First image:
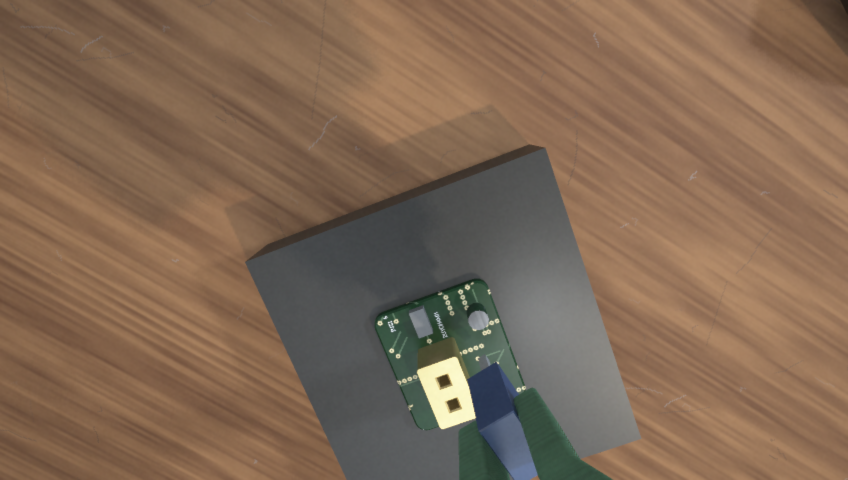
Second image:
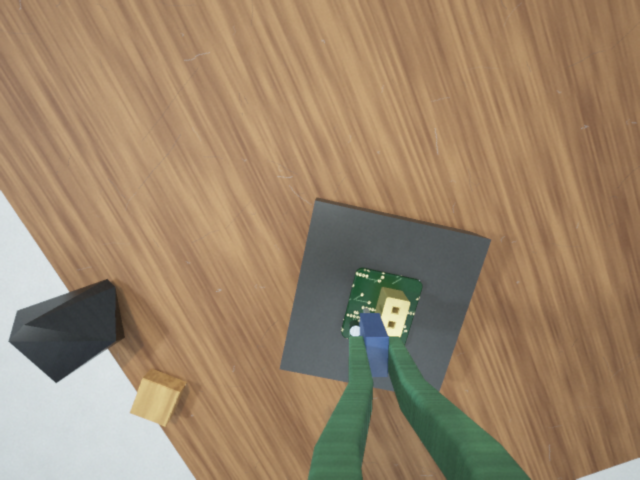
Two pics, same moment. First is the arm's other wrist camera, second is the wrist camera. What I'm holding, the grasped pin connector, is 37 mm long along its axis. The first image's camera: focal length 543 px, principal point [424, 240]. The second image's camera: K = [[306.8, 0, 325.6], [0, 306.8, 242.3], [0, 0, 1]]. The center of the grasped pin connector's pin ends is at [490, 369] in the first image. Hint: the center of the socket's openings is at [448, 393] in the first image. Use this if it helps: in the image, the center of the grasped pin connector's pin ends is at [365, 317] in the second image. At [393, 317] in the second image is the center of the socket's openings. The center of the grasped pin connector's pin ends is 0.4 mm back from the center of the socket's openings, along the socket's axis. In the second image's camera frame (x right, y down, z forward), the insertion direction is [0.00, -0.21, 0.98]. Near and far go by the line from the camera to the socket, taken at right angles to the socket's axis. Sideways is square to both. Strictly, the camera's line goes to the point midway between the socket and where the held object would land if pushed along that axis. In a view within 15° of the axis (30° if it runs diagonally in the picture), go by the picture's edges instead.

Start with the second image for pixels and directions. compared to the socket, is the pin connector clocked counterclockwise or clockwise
counterclockwise
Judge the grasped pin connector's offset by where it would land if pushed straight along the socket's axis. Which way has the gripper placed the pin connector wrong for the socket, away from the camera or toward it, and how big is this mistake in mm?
Toward the camera, 5.4 mm.
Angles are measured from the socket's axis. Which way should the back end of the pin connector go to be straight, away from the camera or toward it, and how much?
Away from the camera, 2 degrees.
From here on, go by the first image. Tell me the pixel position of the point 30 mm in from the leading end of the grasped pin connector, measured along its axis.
[510, 430]
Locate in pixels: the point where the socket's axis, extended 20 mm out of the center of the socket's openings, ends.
[452, 432]
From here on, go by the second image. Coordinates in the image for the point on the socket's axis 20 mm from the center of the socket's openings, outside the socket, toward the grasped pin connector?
[403, 338]
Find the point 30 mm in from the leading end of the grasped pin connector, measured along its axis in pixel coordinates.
[374, 347]
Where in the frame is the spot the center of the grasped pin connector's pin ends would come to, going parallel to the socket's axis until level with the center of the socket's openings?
[365, 317]
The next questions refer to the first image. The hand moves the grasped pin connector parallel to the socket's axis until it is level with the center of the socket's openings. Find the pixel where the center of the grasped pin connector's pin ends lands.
[490, 369]
